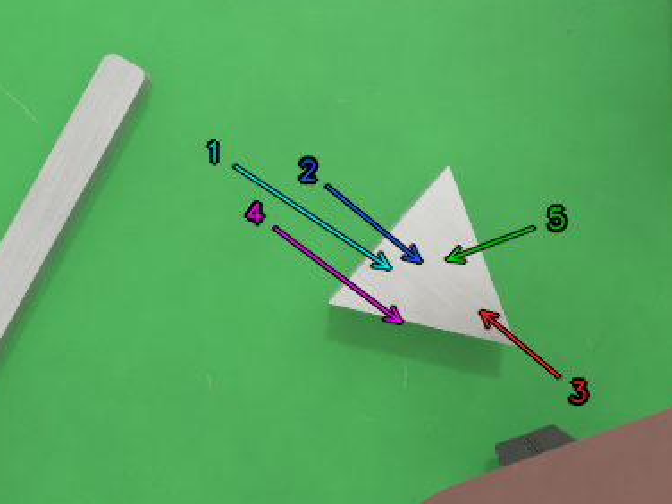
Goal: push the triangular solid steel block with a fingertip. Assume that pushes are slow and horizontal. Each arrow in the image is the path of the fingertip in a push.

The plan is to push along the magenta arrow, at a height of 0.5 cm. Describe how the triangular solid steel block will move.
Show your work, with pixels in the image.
The push goes from [275, 228] to [400, 322].
In the image, it goes mostly right.
The center of mass is at [427, 269].
The push's line passes below the center of mass.
Pushing right, below the center of mass, turns it counterclockwise.
Answer: It slides, and turns counterclockwise by about 60° (seen from above).
